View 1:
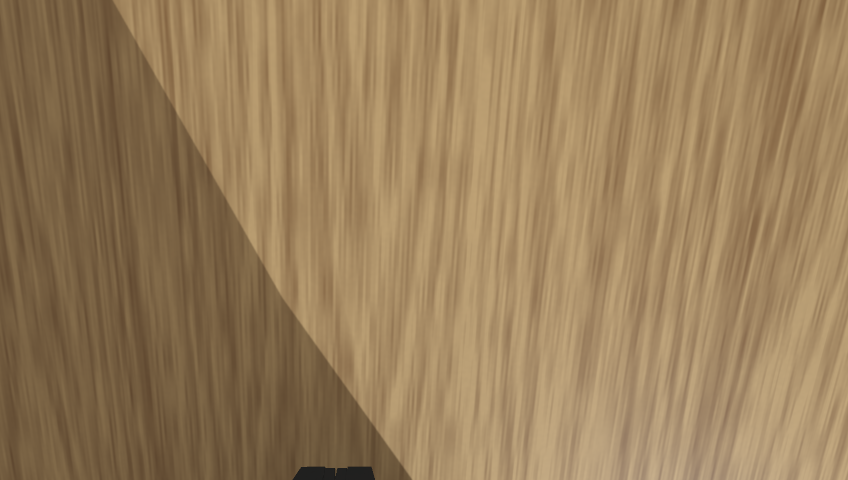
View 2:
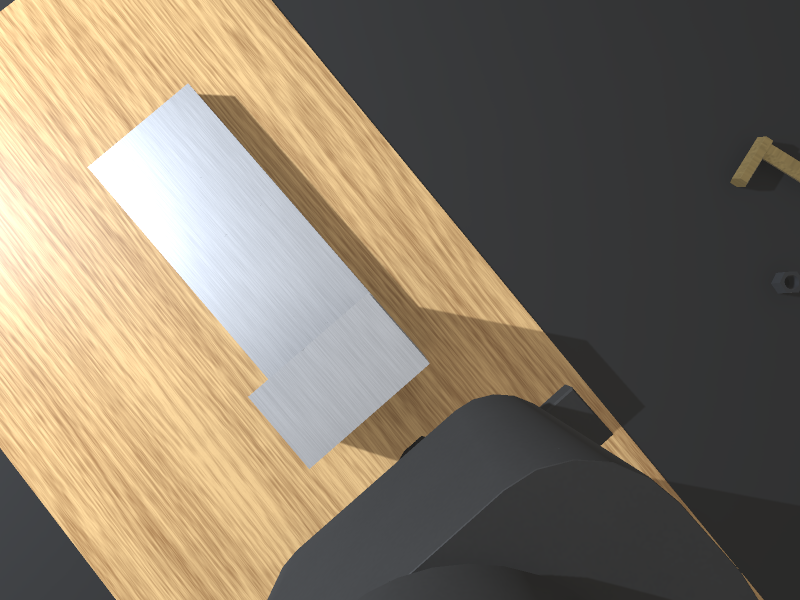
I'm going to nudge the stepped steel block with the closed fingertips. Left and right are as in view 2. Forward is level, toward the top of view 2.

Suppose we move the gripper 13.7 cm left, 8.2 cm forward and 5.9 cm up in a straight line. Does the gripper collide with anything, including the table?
Yes
